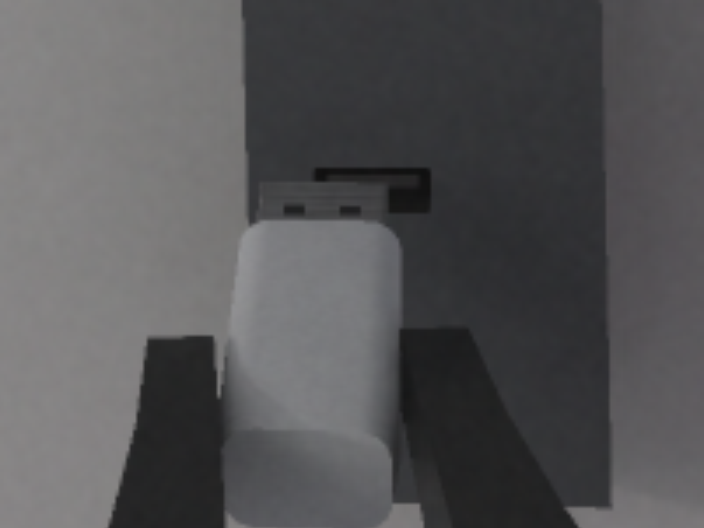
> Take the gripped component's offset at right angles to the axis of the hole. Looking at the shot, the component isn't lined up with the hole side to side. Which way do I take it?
Right

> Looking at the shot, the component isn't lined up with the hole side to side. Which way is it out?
Left

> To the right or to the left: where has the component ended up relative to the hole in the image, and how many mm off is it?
To the left, 4 mm

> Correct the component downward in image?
Yes

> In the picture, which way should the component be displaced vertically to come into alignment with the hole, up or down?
Down

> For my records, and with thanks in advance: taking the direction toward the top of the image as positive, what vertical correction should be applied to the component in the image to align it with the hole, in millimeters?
-3 mm

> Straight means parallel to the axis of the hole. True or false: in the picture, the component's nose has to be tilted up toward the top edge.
False

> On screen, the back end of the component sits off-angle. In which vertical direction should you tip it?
Up
